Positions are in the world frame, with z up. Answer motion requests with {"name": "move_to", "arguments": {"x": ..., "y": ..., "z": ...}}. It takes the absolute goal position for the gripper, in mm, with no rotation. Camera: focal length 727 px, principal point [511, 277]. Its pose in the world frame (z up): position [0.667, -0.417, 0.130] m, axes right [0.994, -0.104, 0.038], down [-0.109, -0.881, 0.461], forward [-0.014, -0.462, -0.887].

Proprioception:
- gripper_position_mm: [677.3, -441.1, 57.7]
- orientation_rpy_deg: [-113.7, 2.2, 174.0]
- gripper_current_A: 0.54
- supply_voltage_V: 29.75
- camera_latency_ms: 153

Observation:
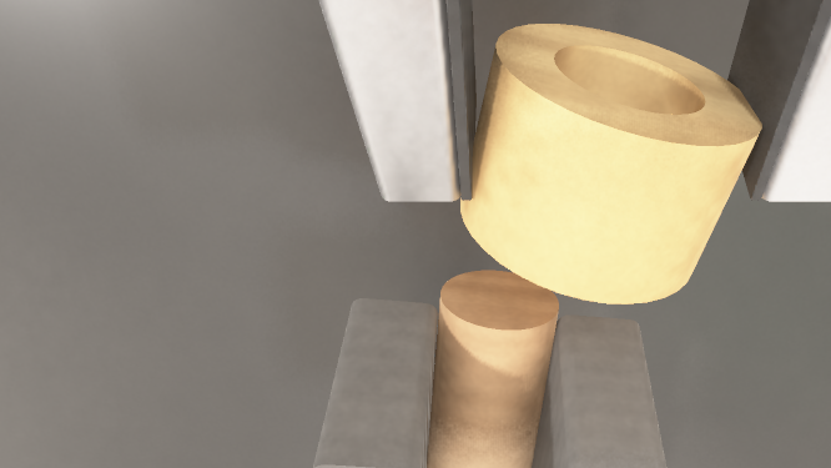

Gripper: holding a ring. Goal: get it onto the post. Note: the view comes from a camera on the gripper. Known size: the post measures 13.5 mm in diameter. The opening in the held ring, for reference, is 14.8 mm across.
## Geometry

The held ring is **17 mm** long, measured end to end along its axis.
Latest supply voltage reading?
29.75 V

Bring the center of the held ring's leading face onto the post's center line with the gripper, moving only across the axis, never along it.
{"name": "move_to", "arguments": {"x": 670.2, "y": -439.5, "z": 57.5}}
